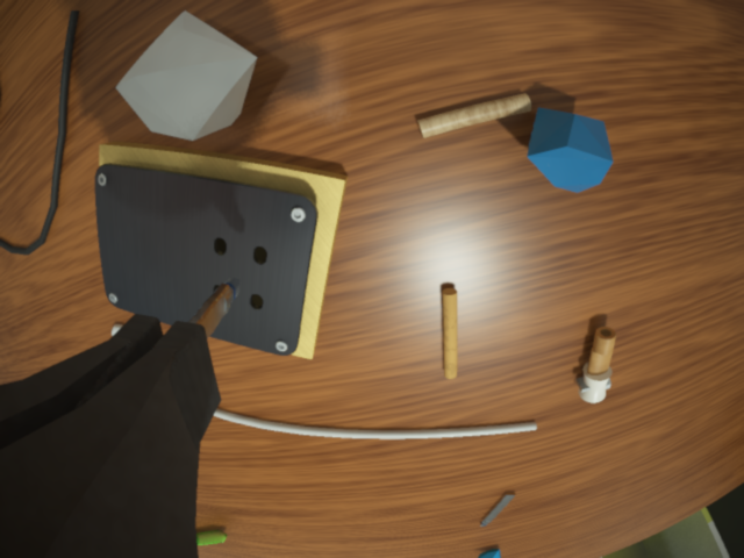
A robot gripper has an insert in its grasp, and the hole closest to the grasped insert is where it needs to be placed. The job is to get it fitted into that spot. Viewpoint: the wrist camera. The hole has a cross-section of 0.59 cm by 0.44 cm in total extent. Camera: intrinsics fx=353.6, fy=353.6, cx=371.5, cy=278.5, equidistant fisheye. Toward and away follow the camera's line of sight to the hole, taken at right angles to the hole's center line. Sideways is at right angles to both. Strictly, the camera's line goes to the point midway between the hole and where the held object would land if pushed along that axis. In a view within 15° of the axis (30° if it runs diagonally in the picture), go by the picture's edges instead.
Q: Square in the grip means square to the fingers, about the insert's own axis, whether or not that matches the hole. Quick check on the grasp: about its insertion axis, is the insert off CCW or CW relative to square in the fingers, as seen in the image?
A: CW

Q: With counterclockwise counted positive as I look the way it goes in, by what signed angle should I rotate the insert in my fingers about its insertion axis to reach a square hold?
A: 8°
